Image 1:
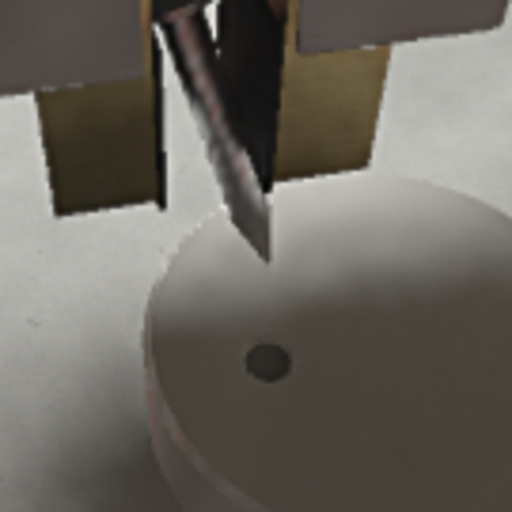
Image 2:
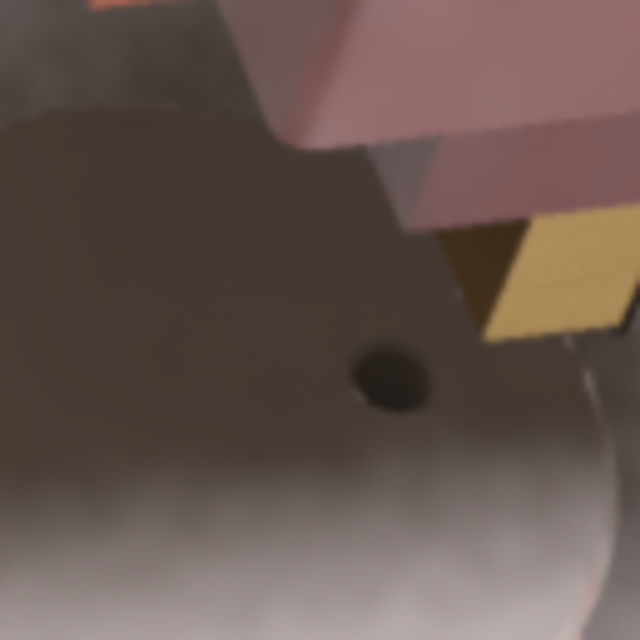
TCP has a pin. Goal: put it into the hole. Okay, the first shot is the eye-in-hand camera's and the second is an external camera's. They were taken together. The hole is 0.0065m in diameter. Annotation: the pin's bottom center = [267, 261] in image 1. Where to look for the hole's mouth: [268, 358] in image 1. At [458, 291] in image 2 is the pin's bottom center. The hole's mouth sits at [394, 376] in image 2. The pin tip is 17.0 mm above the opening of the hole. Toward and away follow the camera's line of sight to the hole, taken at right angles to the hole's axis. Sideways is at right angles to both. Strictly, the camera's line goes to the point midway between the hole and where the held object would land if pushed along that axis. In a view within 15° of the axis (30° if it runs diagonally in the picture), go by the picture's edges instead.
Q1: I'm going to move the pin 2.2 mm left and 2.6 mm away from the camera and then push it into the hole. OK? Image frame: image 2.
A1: No. Swing the pin's upper end 21 degrees left, pivoting on its bottom. Then make that move, and slide it straight in.
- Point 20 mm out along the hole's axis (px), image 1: [278, 265]
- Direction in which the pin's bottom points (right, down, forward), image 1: [0.31, 0.76, 0.57]
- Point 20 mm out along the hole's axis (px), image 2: [450, 237]
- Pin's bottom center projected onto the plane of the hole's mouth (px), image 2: [410, 409]
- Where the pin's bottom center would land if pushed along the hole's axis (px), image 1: [260, 339]
